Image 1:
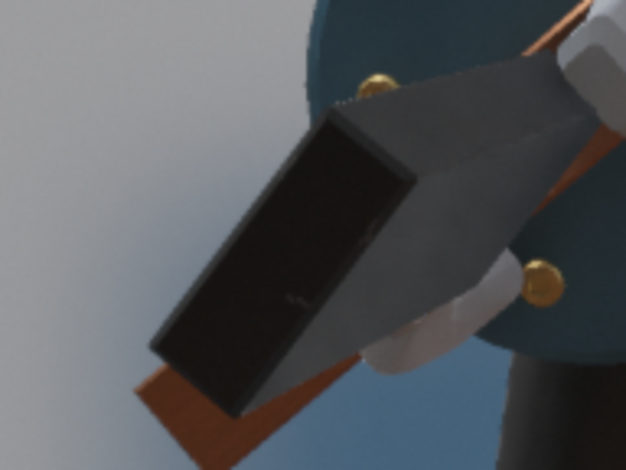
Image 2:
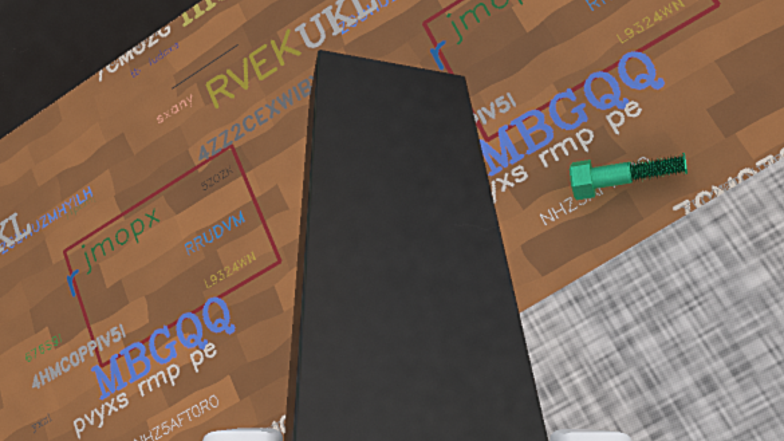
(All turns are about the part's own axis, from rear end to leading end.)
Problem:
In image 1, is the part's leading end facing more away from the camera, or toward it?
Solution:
Toward
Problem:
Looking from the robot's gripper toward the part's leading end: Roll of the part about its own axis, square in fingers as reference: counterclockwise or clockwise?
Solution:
Clockwise
